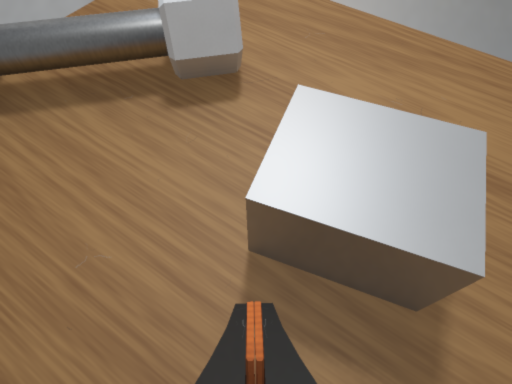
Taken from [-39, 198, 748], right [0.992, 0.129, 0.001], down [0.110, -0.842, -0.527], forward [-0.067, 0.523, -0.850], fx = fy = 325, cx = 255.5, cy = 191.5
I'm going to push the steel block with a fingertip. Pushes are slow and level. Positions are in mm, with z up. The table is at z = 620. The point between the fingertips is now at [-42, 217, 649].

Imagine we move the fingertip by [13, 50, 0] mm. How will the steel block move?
It slides, and turns clockwise by about 25° (seen from above).

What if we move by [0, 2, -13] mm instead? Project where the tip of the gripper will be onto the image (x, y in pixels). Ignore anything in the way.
[255, 317]

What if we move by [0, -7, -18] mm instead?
[251, 350]

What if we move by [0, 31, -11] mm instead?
[265, 233]
